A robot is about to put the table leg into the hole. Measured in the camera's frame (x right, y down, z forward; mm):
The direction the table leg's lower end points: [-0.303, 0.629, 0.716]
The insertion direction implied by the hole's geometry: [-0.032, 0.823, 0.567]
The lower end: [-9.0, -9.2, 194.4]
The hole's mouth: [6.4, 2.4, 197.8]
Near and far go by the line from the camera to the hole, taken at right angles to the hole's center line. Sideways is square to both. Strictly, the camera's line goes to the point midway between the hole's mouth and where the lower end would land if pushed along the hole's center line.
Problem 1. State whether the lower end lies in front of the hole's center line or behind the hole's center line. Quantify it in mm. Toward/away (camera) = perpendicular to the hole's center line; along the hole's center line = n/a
Behind, 3.7 mm
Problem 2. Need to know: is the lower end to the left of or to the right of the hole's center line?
Left
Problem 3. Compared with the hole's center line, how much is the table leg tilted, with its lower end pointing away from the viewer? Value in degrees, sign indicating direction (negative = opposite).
14
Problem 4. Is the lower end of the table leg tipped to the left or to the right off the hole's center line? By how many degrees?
Left, 16°
